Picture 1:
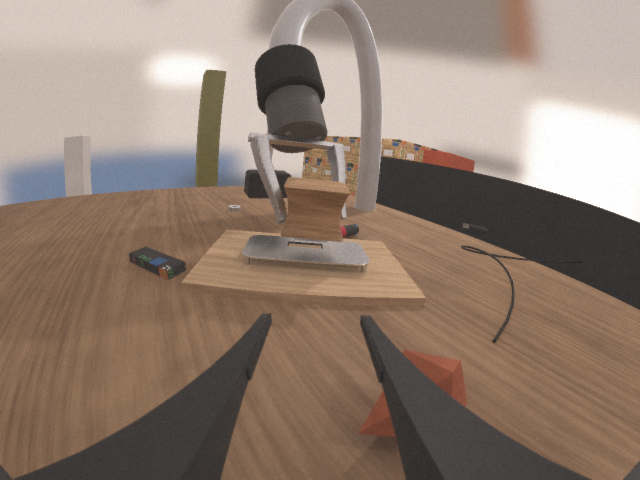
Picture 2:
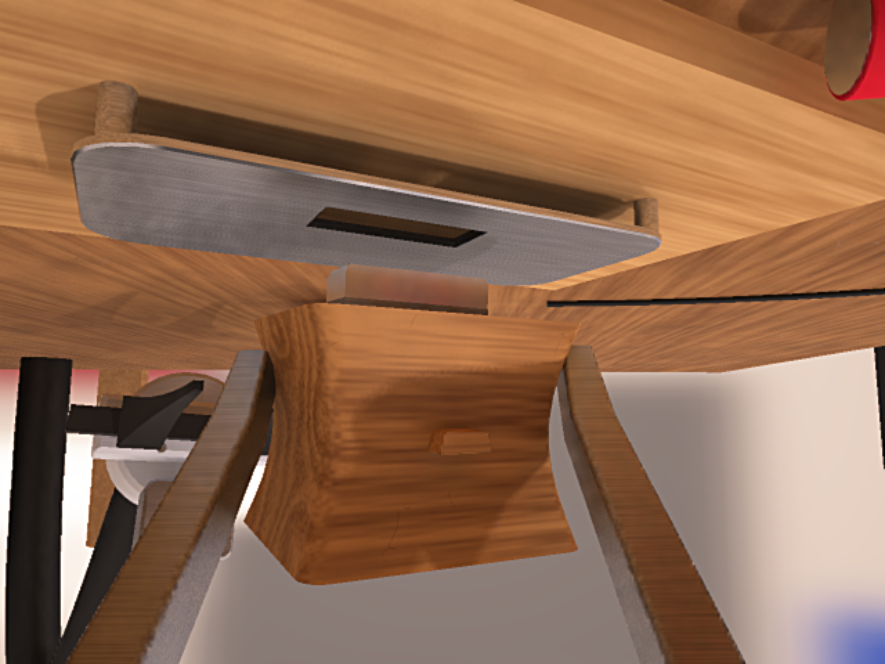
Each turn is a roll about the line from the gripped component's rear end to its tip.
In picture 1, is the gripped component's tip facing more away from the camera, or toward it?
Away

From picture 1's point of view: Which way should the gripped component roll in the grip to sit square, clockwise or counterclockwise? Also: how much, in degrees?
Counterclockwise, 29°

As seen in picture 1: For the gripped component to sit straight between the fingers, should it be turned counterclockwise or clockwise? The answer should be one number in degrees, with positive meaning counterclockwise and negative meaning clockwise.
29

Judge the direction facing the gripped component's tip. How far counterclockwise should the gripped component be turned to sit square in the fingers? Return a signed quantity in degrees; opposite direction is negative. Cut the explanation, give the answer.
-29

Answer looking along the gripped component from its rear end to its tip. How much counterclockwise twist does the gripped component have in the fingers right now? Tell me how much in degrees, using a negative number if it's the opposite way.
-29
